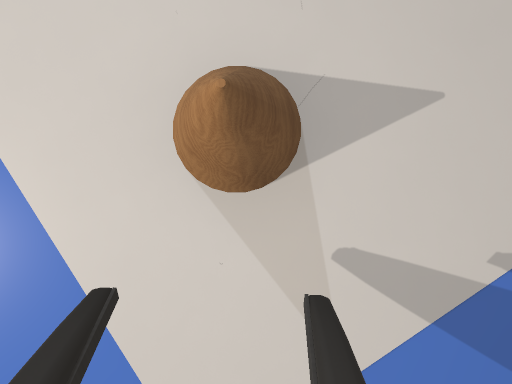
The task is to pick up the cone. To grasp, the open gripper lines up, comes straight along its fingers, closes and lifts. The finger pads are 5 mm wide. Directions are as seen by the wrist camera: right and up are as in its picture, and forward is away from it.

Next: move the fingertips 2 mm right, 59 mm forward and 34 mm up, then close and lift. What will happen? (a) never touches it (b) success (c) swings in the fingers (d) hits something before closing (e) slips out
a

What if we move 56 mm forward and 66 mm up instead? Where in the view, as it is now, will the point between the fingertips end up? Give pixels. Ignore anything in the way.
(224, 132)

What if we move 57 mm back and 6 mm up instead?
(176, 342)

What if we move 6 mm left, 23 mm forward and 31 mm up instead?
(202, 203)

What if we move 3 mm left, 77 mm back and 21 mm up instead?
(122, 298)

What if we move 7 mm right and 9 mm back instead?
(228, 303)

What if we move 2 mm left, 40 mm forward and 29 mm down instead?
(217, 335)

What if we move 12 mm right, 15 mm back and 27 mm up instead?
(244, 222)
